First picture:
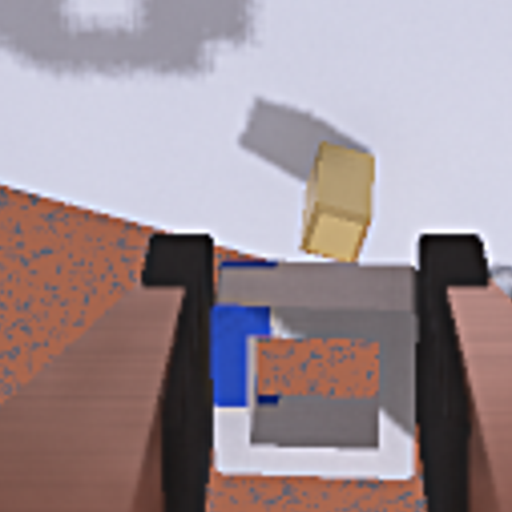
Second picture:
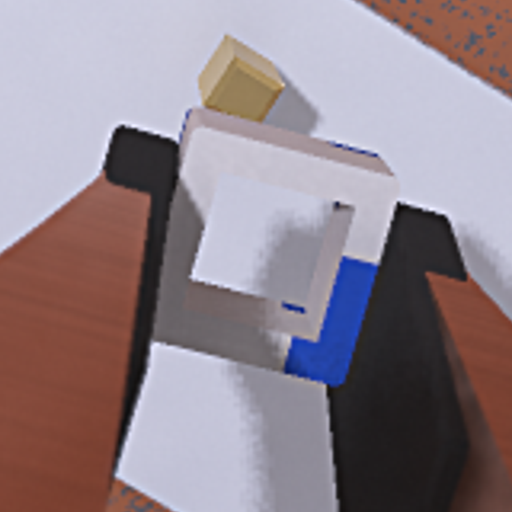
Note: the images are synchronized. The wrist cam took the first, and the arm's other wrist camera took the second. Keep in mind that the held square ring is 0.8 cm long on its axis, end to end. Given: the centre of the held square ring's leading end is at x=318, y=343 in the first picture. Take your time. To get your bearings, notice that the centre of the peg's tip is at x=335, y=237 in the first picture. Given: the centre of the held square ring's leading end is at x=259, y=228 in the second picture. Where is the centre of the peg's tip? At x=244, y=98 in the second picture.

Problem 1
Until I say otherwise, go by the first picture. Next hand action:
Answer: Twist the held square ring 17° clockwise, as seen from its rear end. Shift the held square ring 5.5 mm farther from the camera. Then guide it straight on.
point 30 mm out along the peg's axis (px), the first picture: x=325, y=392
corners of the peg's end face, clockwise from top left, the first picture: x=320, y=213, x=363, y=225, x=350, y=262, x=308, y=250
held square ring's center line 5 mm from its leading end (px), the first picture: x=315, y=373
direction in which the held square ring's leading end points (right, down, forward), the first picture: [0.06, -0.39, 0.92]
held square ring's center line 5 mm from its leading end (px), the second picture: x=265, y=245
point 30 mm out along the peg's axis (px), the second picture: x=269, y=168
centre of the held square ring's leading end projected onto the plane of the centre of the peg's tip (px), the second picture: x=236, y=146
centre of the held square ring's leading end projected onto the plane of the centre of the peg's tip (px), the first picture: x=329, y=194
